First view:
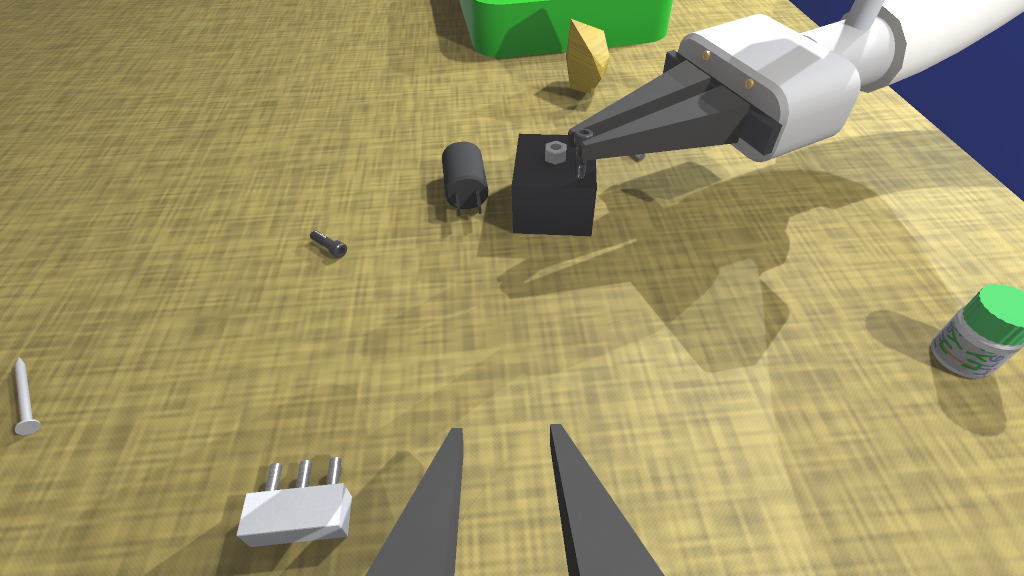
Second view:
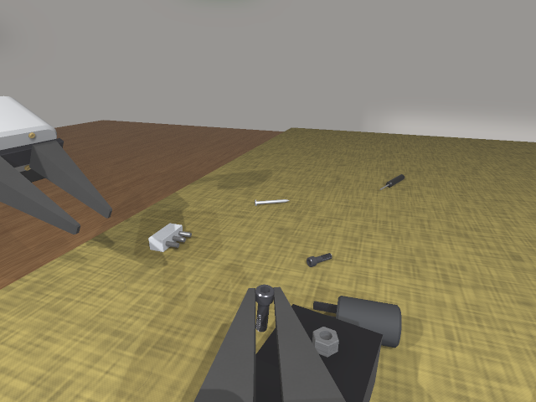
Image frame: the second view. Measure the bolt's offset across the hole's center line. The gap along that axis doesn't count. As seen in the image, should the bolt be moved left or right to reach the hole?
Right

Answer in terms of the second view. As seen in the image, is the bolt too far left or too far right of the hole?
Too far left

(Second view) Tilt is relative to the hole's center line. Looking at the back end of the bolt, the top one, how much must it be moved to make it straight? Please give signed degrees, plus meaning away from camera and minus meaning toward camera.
+3.6°

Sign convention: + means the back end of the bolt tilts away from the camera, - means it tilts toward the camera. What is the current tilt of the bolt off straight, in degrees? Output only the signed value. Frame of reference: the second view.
-3.6

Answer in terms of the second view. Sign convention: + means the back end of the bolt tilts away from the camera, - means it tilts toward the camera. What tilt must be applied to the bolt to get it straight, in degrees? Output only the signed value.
+3.6

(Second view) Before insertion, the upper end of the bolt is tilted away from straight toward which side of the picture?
Right

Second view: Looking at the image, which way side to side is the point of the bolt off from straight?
Left

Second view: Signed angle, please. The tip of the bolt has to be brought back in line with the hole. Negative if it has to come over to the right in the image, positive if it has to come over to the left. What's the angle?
-4.4°
